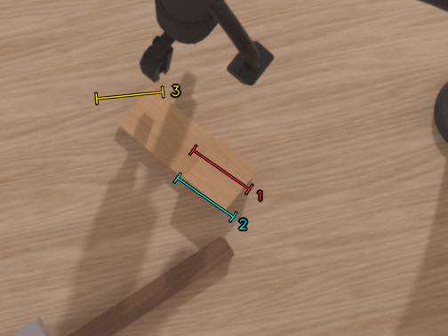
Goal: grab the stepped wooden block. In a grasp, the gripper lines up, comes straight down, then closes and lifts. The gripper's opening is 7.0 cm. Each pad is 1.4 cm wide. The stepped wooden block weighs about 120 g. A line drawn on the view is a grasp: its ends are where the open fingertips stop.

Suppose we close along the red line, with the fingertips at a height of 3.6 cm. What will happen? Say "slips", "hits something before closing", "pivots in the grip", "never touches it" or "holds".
holds
